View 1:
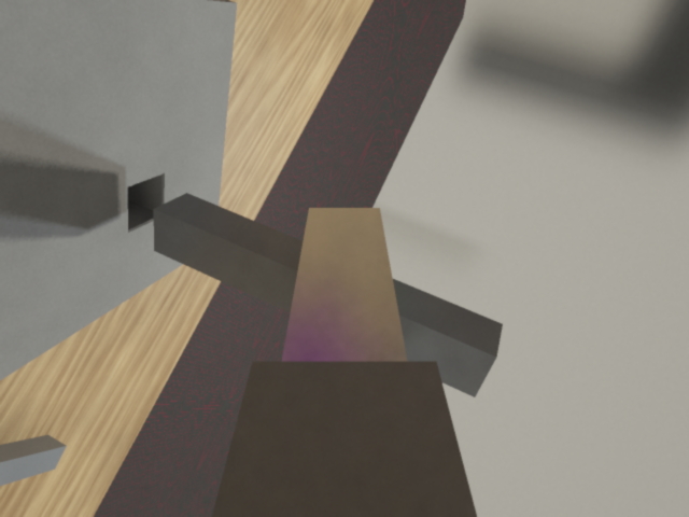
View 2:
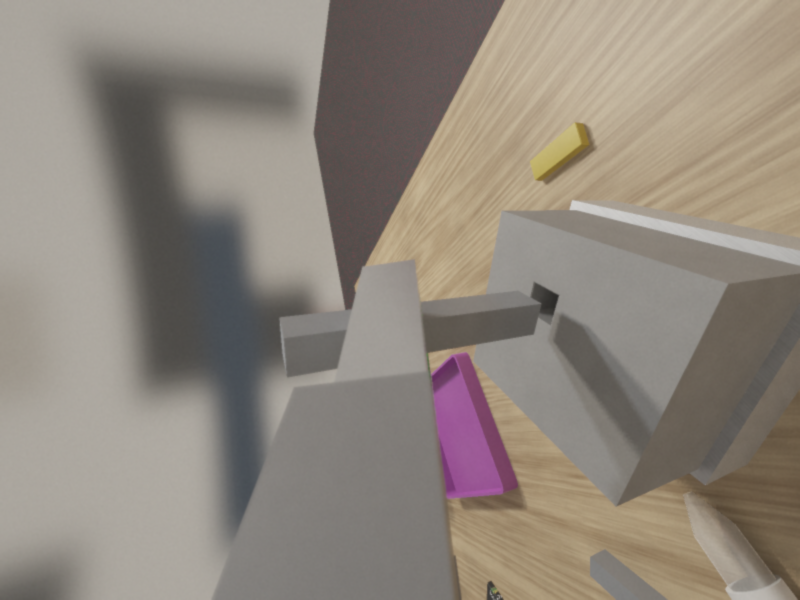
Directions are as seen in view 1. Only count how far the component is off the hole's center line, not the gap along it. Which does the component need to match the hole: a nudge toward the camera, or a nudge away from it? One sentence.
It needs a nudge away from the camera.

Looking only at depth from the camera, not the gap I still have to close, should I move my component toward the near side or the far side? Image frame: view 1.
Toward the far side.

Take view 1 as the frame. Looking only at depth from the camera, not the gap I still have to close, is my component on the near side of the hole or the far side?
It's on the near side.

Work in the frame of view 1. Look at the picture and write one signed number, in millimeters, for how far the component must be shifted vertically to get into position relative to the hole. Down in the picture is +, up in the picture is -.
-2.4 mm

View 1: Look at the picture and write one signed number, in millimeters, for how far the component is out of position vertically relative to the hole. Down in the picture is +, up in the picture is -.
+2.4 mm

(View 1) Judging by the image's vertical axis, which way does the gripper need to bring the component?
Up
